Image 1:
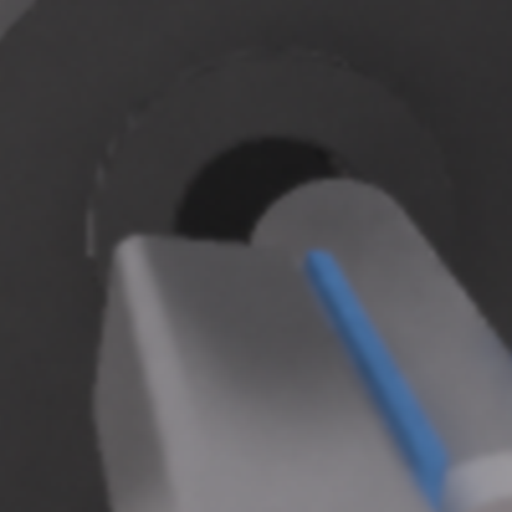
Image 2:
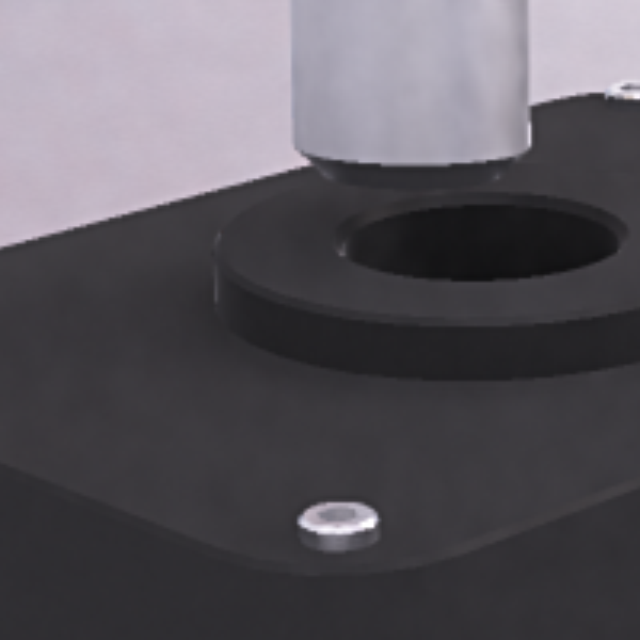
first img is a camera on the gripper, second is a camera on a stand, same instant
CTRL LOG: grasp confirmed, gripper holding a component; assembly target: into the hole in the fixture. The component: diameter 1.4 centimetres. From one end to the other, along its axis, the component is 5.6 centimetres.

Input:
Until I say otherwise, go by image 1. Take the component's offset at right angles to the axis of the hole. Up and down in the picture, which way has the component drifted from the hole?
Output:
Down
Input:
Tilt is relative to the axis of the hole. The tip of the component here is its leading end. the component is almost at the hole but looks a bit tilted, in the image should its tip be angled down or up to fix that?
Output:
its tip should be angled down.
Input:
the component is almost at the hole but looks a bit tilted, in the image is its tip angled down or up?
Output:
its tip is angled up.
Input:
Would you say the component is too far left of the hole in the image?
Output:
No
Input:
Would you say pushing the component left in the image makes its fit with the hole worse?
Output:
No
